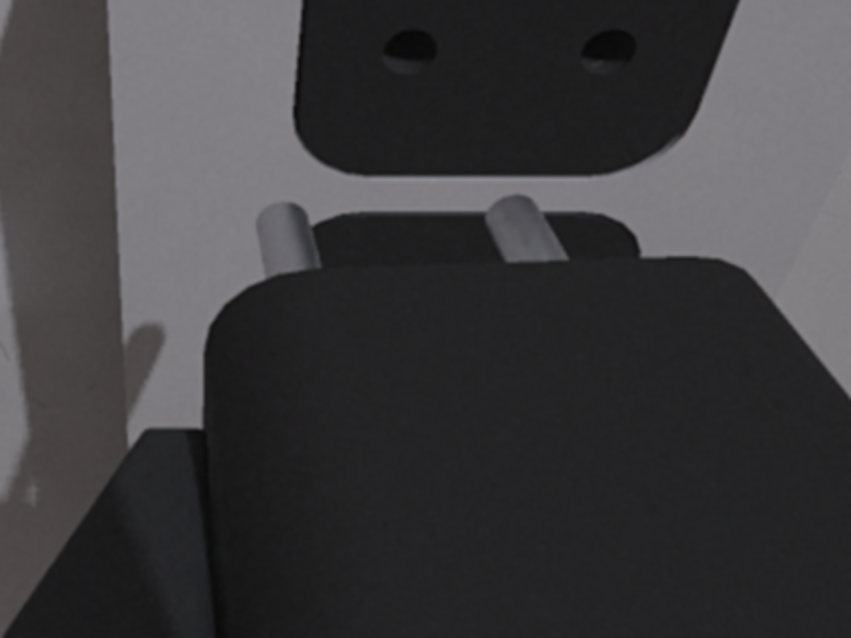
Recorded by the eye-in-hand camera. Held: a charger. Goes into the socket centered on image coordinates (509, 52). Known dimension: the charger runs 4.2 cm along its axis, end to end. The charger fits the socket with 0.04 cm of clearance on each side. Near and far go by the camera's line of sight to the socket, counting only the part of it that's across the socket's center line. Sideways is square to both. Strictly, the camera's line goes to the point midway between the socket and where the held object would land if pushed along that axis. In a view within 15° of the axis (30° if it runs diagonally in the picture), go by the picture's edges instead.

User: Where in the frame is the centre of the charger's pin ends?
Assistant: (396, 214)
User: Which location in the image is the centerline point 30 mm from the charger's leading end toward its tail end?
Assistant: (532, 577)
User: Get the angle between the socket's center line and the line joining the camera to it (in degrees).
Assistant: 39°
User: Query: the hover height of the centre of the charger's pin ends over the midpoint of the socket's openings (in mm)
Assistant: 17.6 mm
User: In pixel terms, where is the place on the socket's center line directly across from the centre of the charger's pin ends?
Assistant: (574, 175)
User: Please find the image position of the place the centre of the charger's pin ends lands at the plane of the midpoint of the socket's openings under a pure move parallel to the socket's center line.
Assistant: (360, 88)
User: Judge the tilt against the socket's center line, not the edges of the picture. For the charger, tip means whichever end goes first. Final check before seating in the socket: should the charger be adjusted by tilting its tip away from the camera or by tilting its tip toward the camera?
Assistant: It should be adjusted by tilting its tip 2° toward the camera.
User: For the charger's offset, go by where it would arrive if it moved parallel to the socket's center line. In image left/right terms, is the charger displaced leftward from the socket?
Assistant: Yes
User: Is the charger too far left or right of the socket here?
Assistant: left
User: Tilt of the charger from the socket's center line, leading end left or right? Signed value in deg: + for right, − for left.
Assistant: -4
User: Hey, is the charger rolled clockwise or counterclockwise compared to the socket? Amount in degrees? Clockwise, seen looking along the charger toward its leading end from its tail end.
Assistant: 0°
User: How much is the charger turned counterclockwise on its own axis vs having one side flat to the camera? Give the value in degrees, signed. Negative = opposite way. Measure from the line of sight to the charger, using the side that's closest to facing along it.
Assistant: -22
